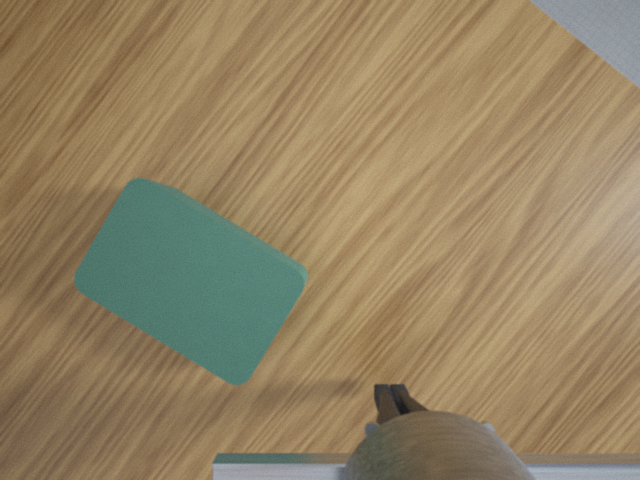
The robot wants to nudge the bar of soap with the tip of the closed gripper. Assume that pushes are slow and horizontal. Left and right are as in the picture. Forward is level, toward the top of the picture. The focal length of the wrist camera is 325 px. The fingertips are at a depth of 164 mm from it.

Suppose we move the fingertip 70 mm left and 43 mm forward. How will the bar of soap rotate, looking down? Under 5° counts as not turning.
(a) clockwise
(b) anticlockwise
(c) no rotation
c
